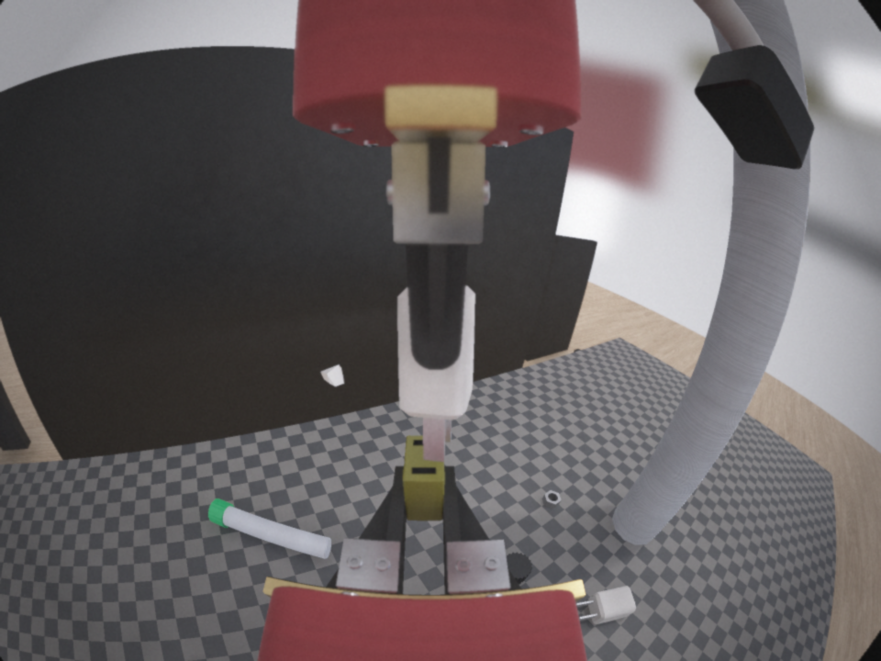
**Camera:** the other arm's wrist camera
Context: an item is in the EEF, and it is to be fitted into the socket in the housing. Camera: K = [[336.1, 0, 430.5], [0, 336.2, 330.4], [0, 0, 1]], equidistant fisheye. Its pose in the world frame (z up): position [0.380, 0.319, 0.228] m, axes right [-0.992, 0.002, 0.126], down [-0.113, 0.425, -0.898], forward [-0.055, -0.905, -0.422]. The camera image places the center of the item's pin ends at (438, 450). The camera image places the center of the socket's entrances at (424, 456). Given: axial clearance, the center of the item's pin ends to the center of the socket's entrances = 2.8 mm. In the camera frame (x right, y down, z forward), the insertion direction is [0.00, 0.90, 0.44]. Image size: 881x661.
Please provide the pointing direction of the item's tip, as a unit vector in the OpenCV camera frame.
[0.00, 0.98, 0.17]

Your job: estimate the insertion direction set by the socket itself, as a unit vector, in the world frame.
[-0.13, -0.01, -0.99]

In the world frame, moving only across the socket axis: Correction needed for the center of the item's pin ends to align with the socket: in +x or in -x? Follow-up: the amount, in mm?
+x, 4 mm

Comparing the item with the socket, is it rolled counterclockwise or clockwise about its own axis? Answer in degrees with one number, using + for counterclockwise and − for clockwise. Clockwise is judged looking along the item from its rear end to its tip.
-12

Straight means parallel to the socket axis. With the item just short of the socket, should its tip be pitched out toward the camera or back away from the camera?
Back away from the camera

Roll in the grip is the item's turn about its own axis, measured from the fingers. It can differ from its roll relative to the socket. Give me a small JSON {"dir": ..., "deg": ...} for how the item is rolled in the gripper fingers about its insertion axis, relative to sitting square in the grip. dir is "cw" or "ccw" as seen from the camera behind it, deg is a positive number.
{"dir": "cw", "deg": 12}

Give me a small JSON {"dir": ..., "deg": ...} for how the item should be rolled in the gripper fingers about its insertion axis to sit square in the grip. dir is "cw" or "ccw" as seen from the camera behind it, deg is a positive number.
{"dir": "ccw", "deg": 12}

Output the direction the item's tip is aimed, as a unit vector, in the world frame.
[-0.12, 0.26, -0.96]

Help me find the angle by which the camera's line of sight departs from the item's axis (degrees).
60°

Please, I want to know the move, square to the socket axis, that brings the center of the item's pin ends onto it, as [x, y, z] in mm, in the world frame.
[4.4, 0.0, -0.6]

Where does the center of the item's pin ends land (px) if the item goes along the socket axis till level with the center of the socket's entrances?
(437, 456)
